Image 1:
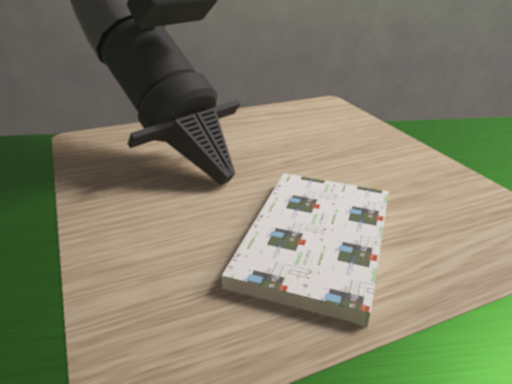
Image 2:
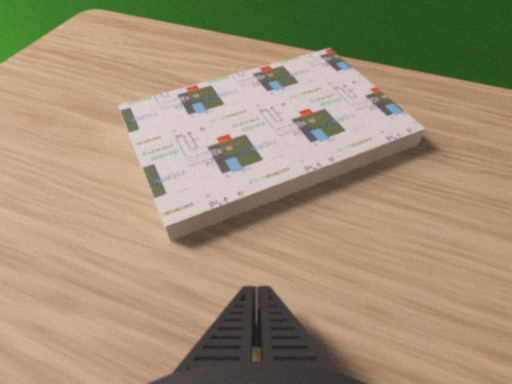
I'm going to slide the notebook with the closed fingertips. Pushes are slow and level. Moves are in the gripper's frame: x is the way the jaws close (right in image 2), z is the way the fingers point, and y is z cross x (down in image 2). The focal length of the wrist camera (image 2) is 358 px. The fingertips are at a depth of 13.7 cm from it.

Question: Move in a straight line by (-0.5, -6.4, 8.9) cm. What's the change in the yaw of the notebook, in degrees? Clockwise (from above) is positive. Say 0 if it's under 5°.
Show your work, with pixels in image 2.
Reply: The push goes from (256, 303) to (247, 120).
In image 2, it goes mostly up.
The center of mass is at (266, 125).
The push's line passes left of the center of mass.
Pushing up, left of the center of mass, turns it clockwise.
Answer: 19
